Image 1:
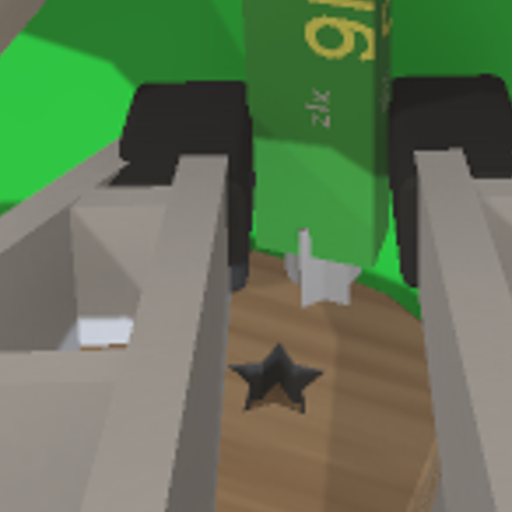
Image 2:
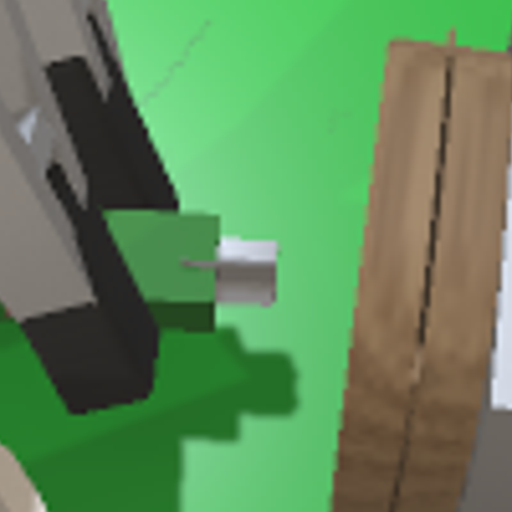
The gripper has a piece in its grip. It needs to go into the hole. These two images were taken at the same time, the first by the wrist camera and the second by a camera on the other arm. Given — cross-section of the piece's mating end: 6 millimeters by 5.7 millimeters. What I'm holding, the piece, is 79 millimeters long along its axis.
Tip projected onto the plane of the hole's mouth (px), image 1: (320,345)
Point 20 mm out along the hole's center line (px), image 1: (285,202)
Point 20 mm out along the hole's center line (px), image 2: (127,250)

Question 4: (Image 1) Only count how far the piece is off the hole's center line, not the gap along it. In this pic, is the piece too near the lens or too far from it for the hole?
Too far

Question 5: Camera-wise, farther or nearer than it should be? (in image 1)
Farther

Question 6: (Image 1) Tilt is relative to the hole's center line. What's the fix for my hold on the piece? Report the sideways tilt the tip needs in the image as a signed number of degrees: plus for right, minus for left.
-3.9°
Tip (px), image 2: (276,276)
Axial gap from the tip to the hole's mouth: 7 mm
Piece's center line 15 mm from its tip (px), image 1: (320,141)
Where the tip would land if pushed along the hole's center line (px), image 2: (358,287)
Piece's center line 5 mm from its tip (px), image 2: (219,273)
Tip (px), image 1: (324,284)
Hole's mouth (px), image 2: (359,278)
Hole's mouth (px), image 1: (276,380)

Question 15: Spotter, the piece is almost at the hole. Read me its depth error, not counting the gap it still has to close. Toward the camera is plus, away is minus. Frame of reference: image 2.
-5 mm
